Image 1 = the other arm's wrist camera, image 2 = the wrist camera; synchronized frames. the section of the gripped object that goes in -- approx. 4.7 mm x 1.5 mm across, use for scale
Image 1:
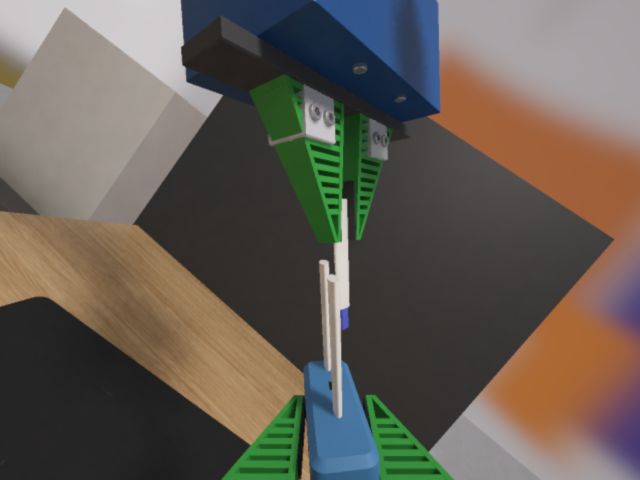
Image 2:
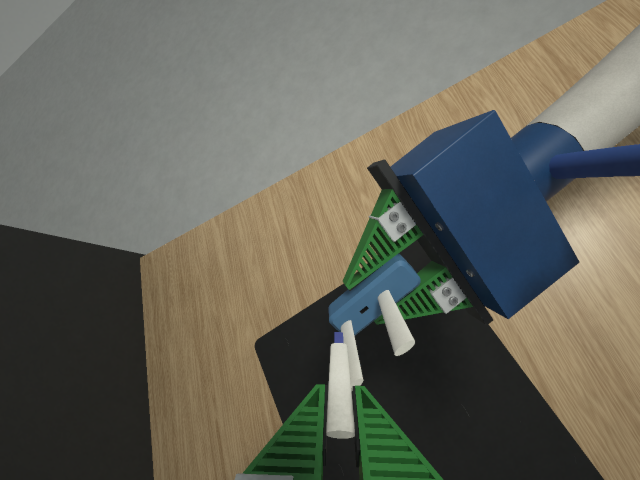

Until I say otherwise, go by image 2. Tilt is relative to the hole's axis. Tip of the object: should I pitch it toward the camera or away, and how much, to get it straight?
Away, 2°

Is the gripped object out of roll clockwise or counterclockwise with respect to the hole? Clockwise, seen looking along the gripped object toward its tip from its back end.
Clockwise

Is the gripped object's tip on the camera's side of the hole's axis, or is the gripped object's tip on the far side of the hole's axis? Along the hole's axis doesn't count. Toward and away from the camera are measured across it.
Far side

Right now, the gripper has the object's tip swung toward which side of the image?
Right

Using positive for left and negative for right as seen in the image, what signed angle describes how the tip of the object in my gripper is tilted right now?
-3°

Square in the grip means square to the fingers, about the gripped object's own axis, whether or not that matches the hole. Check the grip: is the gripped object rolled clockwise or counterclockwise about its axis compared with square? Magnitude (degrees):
Hard to tell from this view: probably between 20 degrees clockwise and 10 degrees counterclockwise. I'd look again from closer, or from another side.
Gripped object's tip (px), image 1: (344, 328)
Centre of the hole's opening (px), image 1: (332, 385)
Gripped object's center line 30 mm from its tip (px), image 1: (341, 262)
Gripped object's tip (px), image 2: (338, 333)
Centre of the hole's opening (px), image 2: (364, 309)
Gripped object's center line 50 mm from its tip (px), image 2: (340, 414)
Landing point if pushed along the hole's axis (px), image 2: (337, 315)
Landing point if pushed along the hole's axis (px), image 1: (345, 365)
